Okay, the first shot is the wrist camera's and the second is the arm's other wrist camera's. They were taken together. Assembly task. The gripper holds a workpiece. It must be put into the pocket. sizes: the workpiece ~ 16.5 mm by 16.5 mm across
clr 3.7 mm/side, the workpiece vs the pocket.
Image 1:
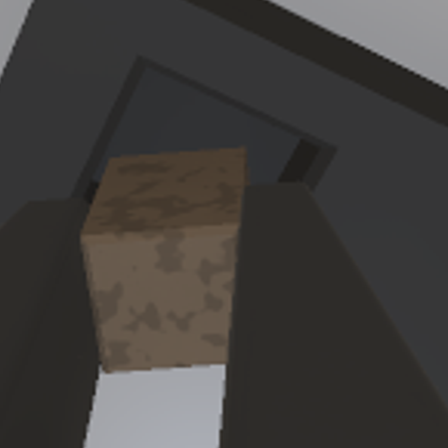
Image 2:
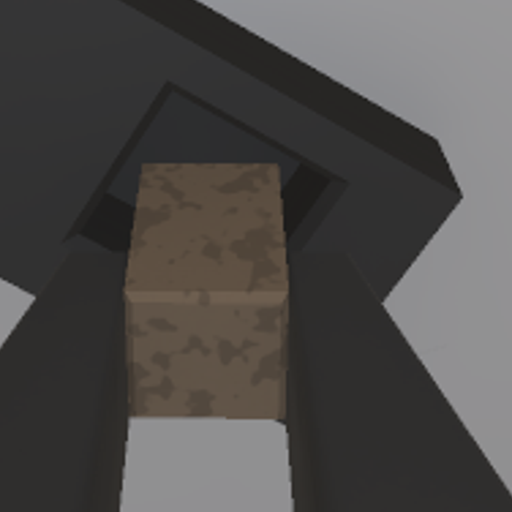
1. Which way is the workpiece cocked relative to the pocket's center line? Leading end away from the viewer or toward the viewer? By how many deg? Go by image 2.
Toward, 5°
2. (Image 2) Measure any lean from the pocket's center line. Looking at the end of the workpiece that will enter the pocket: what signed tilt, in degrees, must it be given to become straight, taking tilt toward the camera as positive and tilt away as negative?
-5°
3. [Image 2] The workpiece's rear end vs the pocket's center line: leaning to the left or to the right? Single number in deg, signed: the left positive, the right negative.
0
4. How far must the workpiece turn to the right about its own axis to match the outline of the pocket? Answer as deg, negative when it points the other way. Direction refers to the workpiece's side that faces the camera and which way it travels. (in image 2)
+32
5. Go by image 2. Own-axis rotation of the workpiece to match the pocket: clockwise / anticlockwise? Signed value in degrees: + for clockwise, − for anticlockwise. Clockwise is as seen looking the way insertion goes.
+32
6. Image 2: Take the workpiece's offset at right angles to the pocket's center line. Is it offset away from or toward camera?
Toward
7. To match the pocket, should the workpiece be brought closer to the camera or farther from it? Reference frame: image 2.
Farther
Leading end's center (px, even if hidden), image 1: [186, 211]
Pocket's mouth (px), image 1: [193, 190]
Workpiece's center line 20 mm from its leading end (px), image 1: [172, 285]
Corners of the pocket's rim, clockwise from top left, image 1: [144, 71], [321, 153], [237, 297], [69, 227]
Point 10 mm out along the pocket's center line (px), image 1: [188, 229]
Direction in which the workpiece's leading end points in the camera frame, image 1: [-0.03, -0.39, 0.92]
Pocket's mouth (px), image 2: [203, 213]
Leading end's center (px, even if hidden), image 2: [210, 216]
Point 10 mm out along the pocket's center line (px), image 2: [202, 259]
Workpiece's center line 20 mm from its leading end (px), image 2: [207, 332]
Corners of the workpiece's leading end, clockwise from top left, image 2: [149, 165], [271, 165], [269, 266], [152, 265]
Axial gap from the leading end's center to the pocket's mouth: 2.9 mm
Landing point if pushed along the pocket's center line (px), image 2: [210, 204]
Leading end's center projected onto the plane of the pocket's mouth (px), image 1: [188, 201]
